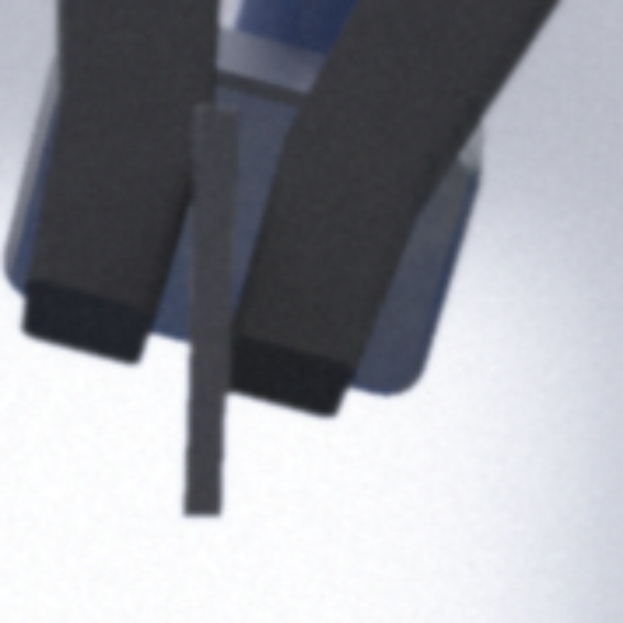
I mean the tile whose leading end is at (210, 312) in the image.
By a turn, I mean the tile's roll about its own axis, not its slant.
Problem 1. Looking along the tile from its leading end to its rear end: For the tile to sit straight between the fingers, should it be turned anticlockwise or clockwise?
clockwise
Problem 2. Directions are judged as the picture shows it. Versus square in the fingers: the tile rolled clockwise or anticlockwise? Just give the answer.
anticlockwise
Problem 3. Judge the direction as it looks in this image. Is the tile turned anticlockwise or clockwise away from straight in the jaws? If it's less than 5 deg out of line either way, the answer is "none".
anticlockwise
